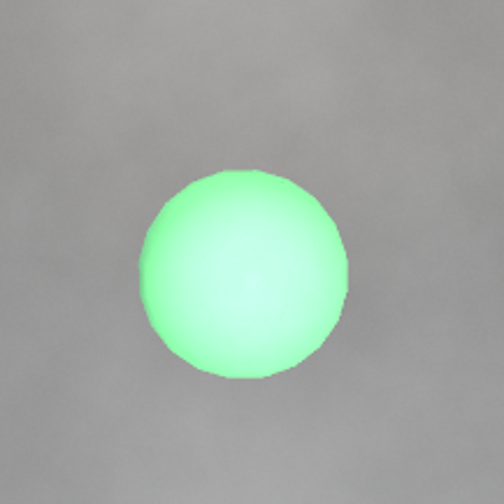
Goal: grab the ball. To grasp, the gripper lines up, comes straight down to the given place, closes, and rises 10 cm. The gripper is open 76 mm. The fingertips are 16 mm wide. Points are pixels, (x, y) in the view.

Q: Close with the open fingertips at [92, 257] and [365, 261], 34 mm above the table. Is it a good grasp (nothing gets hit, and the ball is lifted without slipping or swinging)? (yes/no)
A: yes
